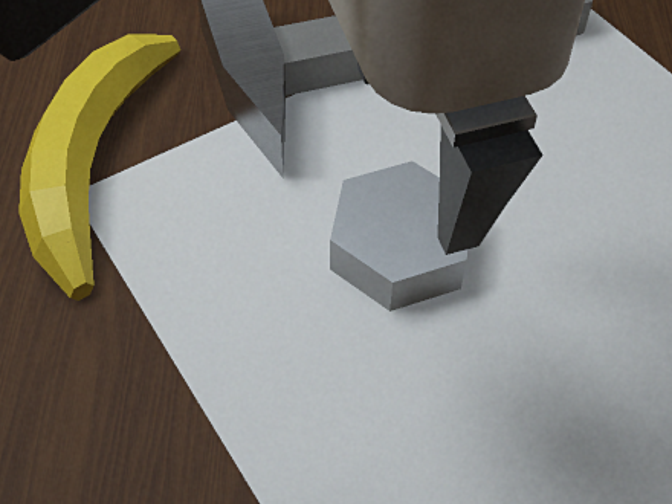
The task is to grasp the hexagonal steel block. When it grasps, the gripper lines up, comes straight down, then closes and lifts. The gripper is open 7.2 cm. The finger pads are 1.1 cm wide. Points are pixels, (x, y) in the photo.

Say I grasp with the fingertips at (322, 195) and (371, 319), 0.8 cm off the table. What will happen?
It slips out as the fingers close.
